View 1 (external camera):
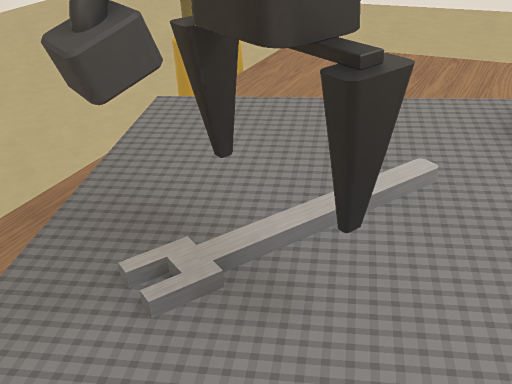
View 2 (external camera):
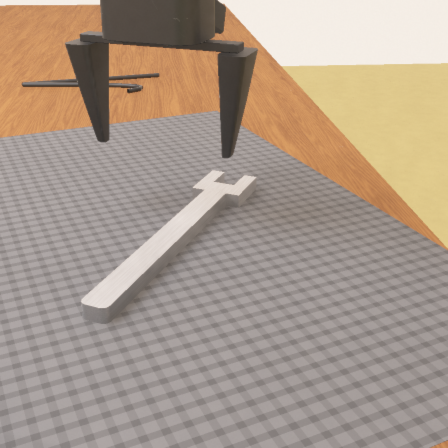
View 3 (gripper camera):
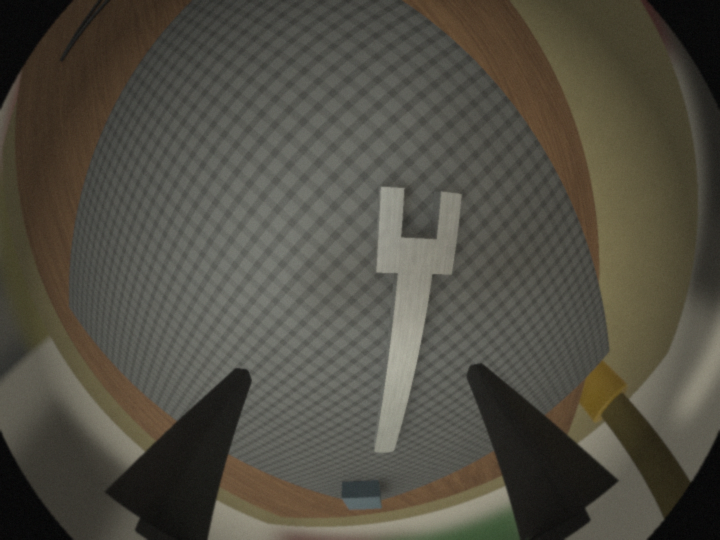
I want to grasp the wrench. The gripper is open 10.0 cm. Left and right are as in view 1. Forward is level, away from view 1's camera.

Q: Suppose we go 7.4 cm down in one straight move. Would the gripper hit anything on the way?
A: Yes.
